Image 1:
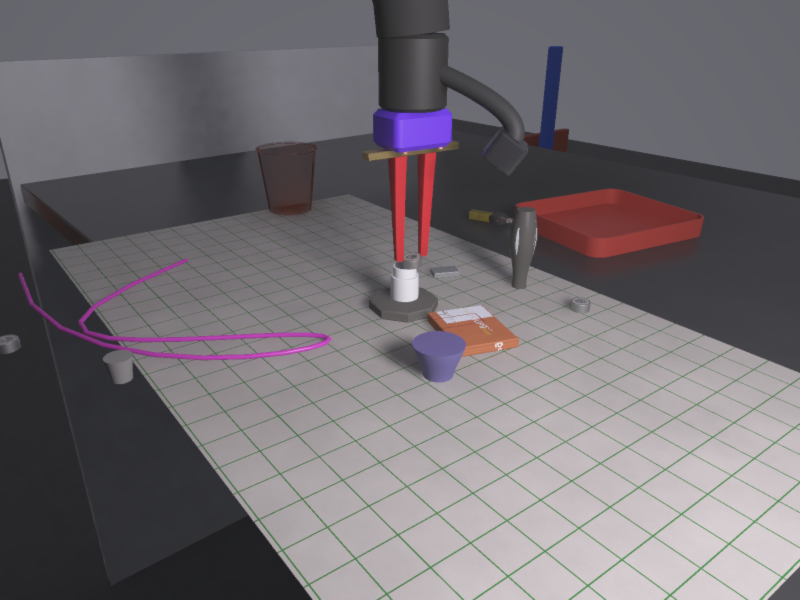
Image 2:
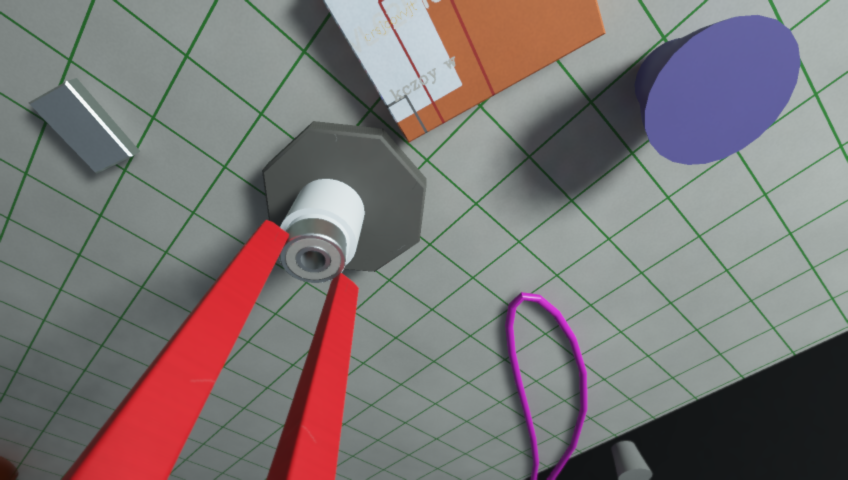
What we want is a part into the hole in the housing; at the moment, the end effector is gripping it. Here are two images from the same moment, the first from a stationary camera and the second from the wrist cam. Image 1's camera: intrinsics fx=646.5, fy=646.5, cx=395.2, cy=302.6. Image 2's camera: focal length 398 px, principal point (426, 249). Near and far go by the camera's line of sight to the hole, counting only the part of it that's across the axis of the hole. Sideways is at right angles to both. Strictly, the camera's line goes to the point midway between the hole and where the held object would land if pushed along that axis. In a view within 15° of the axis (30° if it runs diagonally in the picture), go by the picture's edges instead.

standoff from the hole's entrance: 2.3 mm
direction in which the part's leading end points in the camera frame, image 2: [-0.12, -0.62, 0.78]
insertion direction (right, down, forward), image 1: [-0.01, 0.91, 0.42]
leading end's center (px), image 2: (315, 243)
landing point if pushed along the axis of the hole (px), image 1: (412, 267)
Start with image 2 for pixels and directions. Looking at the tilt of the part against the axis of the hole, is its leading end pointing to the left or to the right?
left
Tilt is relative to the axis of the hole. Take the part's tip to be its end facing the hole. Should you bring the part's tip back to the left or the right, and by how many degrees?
The right, 7.5°
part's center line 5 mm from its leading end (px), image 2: (314, 253)
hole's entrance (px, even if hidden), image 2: (311, 257)
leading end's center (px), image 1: (412, 264)
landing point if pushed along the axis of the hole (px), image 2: (317, 238)
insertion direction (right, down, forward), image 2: [0.00, -0.57, 0.82]
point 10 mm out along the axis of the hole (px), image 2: (303, 278)
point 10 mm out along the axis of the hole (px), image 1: (404, 254)
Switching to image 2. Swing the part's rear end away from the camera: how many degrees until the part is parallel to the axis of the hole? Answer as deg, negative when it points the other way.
-0.1
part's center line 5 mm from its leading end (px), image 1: (411, 259)
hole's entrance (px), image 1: (404, 265)
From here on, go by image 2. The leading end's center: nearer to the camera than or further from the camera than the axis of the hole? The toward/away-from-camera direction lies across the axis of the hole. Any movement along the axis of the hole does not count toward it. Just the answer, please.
nearer
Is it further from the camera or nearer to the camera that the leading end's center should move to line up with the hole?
further
